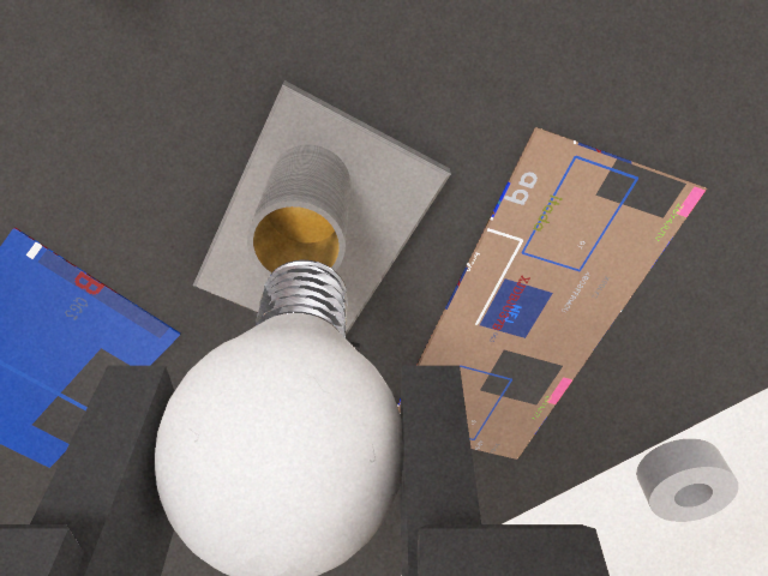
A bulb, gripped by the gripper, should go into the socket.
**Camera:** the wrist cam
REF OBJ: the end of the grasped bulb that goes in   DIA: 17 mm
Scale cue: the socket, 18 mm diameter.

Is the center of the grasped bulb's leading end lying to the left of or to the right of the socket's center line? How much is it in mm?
3.9 mm right

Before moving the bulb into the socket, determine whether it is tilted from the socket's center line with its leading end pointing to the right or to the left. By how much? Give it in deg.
1° left

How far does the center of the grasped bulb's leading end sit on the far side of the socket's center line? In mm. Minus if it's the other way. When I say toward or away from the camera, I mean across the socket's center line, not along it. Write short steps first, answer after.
Leading end at (306, 292), socket at (296, 245)
Gap along the axis ≈ 9.6 mm
Pushed straight in, it lands at (310, 267)
Its miss has a component of 18.2 px further from the camera
Scale that way ≈ 4.02 px/mm
Offset = 18.2 / 4.02 = 4.5 mm
Final answer: 4.5

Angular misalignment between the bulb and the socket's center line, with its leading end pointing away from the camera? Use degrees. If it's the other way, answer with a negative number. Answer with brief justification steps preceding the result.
If it were straight, the bulb would be seen about 35° from end-on
It's seen about 38° from end-on
Its back end leans 38 - 35 = 3° further from the camera, so its leading end points nearer to the camera
Final answer: -3

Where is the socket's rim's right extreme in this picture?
(338, 254)

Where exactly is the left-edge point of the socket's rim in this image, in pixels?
(253, 236)

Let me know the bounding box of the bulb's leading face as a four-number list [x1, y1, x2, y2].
[267, 260, 344, 321]

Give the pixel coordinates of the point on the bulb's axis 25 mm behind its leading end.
(293, 383)

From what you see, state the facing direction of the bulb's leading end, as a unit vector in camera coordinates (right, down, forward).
[-0.02, -0.59, 0.81]

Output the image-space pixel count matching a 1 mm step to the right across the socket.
4.8

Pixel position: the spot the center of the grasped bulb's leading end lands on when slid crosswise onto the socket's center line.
(290, 269)

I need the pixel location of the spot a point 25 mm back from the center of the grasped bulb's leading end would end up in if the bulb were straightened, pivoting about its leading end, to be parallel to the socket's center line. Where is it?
(291, 377)

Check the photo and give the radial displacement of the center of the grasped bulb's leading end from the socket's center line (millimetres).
6.0
